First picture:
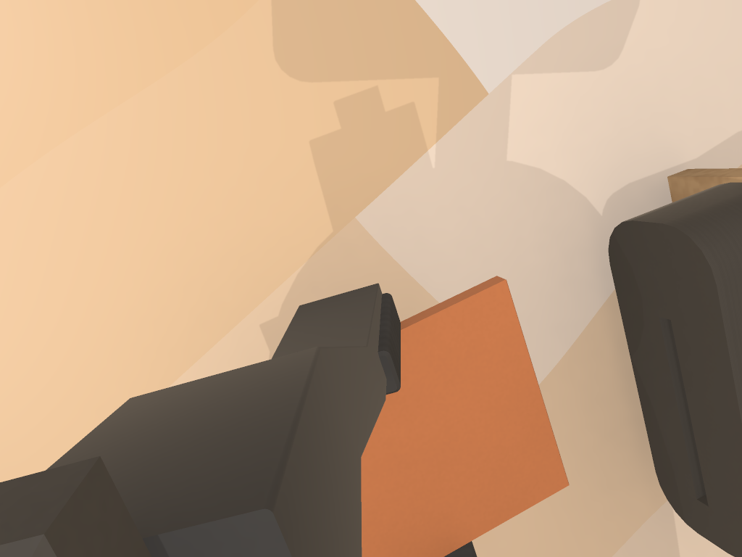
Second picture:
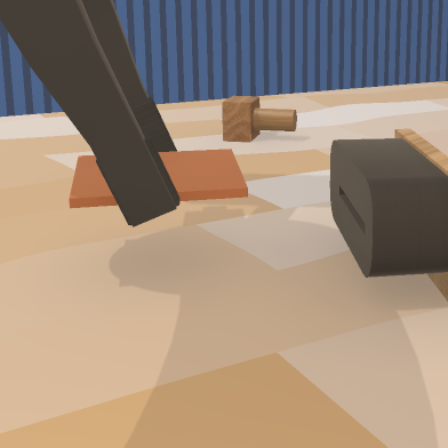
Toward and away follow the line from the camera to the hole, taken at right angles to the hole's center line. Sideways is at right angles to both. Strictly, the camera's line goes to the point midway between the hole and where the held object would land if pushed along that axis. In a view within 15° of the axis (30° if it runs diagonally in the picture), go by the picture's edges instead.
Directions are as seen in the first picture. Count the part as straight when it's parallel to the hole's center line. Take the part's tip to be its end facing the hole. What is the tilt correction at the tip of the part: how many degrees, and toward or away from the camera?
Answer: 2° away from the camera
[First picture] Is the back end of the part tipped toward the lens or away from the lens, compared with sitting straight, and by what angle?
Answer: Away from the lens, 2°
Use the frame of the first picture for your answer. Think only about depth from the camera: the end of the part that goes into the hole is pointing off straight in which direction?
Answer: Toward the camera
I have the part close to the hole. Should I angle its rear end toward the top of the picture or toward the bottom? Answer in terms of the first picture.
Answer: Top
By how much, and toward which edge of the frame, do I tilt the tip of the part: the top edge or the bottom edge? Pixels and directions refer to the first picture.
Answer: 4° toward the bottom edge
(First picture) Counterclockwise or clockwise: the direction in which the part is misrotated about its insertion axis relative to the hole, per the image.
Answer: clockwise
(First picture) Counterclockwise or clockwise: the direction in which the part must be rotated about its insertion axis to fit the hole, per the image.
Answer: counterclockwise
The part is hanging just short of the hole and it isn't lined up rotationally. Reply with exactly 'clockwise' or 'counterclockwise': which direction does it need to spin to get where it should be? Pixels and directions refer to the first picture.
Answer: counterclockwise
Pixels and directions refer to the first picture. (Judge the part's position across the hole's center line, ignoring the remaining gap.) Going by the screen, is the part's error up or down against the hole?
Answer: The error is up on the screen.
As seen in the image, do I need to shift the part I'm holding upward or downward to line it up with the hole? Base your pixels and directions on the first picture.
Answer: downward
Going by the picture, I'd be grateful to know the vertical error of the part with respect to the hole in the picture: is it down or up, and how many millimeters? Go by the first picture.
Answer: Up, 16.9 mm
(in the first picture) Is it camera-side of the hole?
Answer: Yes.
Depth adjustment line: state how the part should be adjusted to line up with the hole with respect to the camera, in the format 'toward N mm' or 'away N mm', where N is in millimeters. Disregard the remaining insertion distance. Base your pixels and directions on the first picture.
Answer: away 19.4 mm
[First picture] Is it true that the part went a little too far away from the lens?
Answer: No
